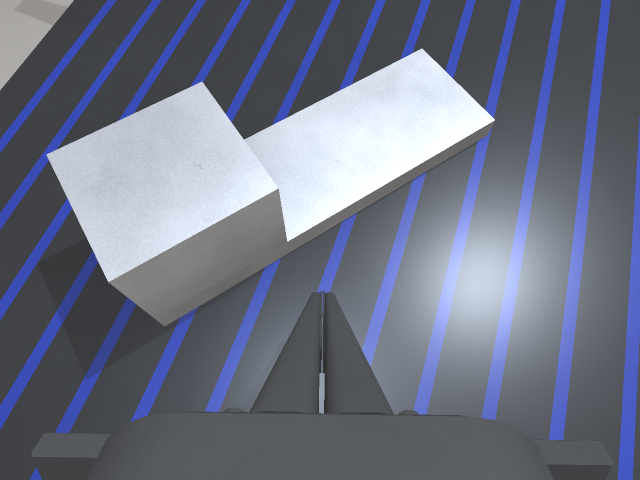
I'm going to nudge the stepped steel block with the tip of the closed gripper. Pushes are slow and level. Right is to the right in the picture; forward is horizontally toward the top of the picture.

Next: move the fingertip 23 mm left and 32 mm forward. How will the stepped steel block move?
It slides along with almost no turn.

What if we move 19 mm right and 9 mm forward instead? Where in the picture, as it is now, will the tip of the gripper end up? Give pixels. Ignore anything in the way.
[377, 276]

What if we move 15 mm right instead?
[367, 301]
